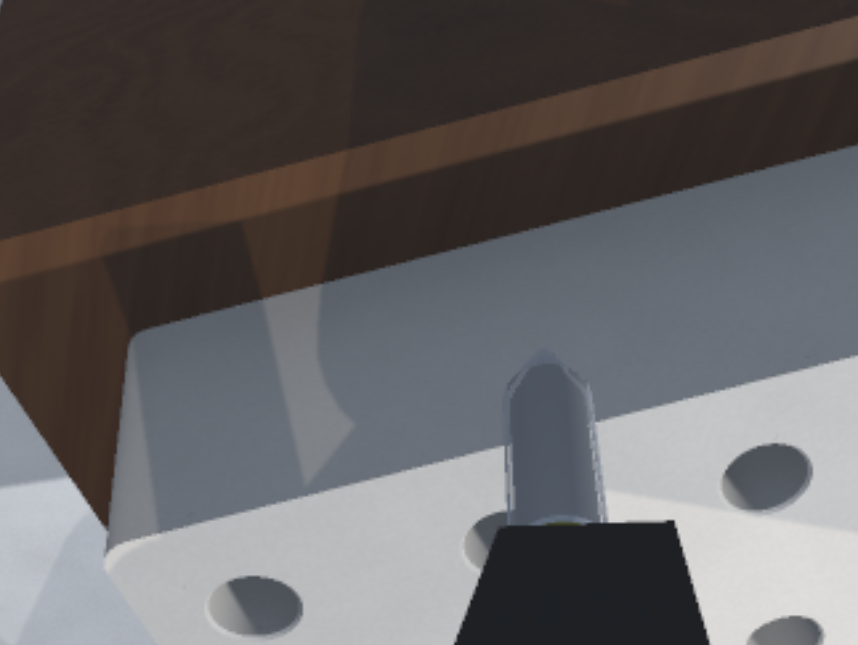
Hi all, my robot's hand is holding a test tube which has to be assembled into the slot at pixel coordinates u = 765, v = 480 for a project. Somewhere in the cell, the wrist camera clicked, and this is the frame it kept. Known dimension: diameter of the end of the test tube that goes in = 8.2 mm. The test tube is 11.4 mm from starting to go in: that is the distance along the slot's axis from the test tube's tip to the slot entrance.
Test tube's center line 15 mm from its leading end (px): (551, 453)
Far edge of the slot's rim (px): (772, 510)
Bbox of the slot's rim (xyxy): [722, 446, 808, 513]
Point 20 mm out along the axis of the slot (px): (811, 601)
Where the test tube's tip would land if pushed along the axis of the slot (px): (527, 288)
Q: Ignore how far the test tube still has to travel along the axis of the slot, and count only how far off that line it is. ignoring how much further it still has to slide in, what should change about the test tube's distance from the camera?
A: make it farther
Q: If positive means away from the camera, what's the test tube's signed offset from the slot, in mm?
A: -36.4 mm
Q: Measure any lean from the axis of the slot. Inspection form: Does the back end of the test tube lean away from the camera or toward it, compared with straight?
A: The back end leans 5° toward the camera.
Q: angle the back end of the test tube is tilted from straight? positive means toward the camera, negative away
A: +5°
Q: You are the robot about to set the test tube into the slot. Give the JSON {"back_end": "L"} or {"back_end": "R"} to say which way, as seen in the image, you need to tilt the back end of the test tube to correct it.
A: {"back_end": "R"}
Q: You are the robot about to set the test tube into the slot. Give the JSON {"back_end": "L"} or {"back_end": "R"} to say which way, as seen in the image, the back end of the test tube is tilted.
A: {"back_end": "L"}
